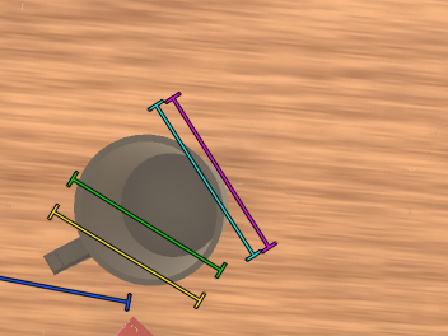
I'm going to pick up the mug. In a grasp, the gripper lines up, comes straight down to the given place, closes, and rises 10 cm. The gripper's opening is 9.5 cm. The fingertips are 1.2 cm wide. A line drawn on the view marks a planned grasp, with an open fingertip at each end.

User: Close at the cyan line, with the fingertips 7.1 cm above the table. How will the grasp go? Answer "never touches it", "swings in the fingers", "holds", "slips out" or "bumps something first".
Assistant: slips out
